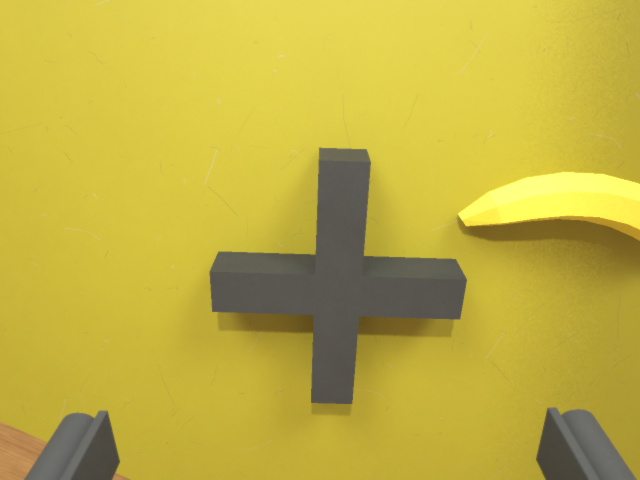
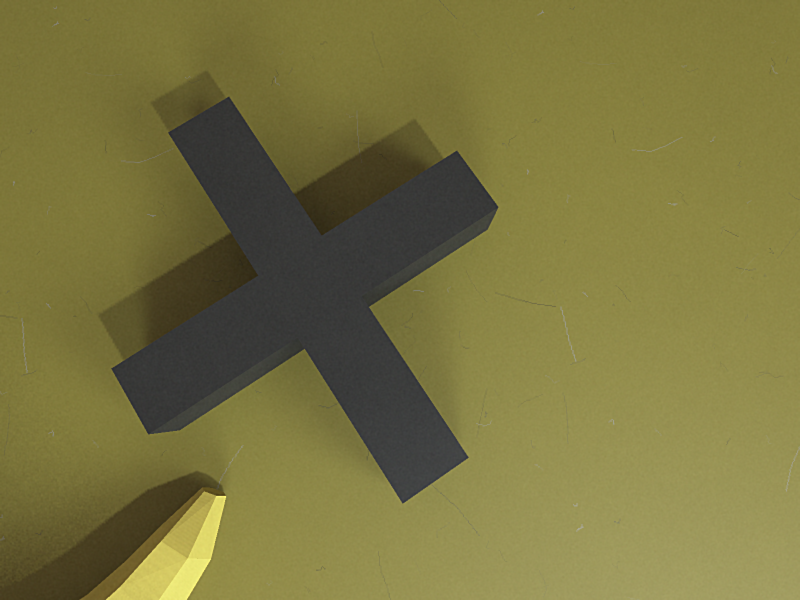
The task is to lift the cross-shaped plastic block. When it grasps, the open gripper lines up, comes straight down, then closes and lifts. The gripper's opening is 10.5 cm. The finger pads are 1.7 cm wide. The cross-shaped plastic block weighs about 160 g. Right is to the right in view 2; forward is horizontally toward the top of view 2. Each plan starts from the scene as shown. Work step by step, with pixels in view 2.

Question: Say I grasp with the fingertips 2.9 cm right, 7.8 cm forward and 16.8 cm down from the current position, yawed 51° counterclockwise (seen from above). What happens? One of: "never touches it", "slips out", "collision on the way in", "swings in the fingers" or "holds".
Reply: Open fingertips: [480, 321] and [486, 67]
Their height above the table: 0.8 cm
Way in: clear.
The fingers overlap it by 1.8 cm from their tips.
They meet a corner or a slope.
That's too steep for friction to hold.
Answer: slips out

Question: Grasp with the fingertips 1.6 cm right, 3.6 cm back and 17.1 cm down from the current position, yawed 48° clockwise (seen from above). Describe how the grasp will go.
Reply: Open fingertips: [311, 461] and [599, 525]
Their height above the table: 0.5 cm
Way in: clear.
The fingers overlap it by 2.1 cm from their tips.
They meet a corner or a slope.
That's too steep for friction to hold.
Answer: It slips out as the fingers close.

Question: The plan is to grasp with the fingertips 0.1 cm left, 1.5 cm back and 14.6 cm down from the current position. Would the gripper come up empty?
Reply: Open fingertips: [270, 539] and [534, 340]
Their height above the table: 3.0 cm
Way in: clear.
Between the pads: nothing. They close 0.4 cm short of it.
Answer: Yes

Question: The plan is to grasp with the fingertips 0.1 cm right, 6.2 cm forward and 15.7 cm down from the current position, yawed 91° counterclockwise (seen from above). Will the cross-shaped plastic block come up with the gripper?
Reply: Open fingertips: [328, 113] and [501, 332]
Their height above the table: 1.9 cm
Way in: clear.
The fingers overlap it by 0.7 cm from their tips.
Width at the pads: 2.5 cm
Once gripped, the pads press on it head-on.
Weight: about 160 g
Center of mass: [315, 293], 4.4 cm horizontally from the middle of where it's gripped
The pads can hold that.
Answer: Yes

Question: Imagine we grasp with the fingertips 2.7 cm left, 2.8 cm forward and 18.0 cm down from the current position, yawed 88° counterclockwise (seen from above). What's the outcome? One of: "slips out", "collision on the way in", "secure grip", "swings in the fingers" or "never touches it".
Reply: Open fingertips: [270, 216] and [416, 432]
Their height above the table: -0.4 cm
Way in: a finger hits the cross-shaped plastic block at [442, 427].
Answer: collision on the way in

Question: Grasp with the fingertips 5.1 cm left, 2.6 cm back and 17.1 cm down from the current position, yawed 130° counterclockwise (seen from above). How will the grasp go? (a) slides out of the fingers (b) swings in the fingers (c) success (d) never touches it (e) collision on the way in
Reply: Open fingertips: [132, 429] and [409, 499]
Their height above the table: 0.5 cm
Way in: a finger hits the cross-shaped plastic block at [421, 487].
Answer: e
